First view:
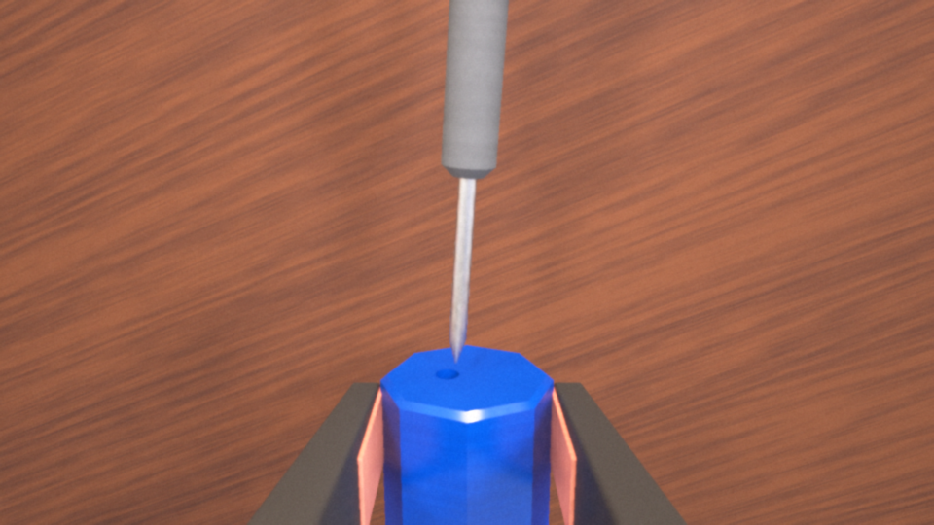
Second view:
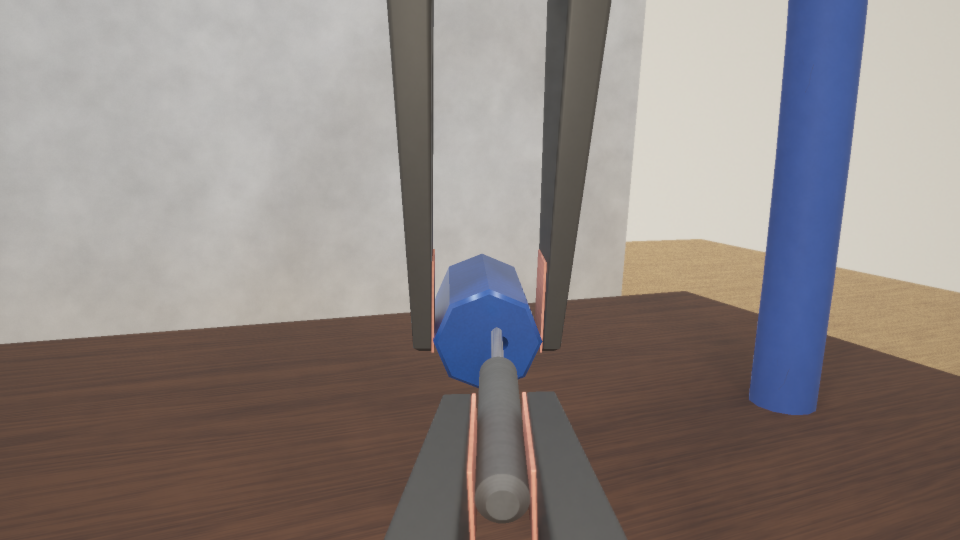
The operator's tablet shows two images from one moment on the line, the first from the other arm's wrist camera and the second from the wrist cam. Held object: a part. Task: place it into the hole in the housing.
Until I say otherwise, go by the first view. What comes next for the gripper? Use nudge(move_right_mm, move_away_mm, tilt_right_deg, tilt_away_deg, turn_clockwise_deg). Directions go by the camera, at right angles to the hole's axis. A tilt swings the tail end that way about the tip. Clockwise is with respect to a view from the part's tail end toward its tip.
nudge(-1.8, 7.7, -4, 2, 0)
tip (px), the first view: (456, 362)
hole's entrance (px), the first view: (447, 374)
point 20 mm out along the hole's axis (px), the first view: (446, 282)
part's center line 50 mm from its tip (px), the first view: (472, 99)
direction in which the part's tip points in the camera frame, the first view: [-0.06, 0.96, 0.29]
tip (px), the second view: (496, 327)
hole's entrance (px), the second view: (500, 343)
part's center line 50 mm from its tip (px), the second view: (498, 392)
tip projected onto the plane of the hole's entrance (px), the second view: (495, 321)
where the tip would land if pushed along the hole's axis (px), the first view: (456, 390)
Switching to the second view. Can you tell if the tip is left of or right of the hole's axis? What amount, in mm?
0 mm
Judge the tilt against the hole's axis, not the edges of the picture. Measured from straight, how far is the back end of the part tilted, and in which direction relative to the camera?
3.1°, toward the camera
